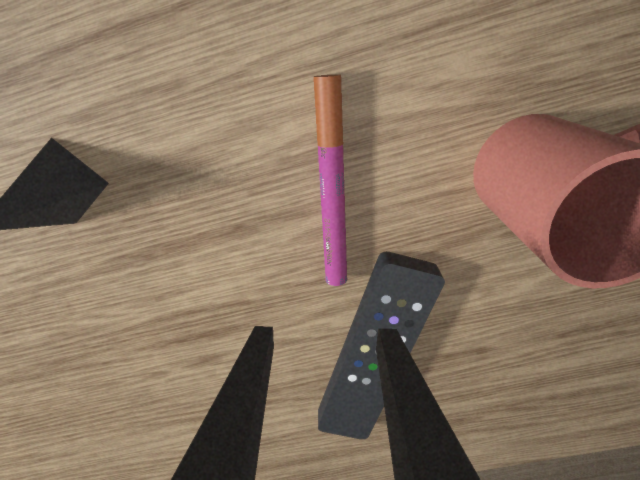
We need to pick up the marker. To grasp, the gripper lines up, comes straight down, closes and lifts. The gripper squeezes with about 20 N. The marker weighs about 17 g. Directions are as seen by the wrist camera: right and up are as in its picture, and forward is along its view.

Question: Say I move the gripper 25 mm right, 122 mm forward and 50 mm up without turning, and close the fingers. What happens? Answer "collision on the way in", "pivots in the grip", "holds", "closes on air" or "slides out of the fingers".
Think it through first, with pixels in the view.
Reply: Open fingertips: (331, 220) and (388, 221)
Their height above the table: 8 mm
Way in: a finger hits the marker at (331, 218).
Answer: collision on the way in
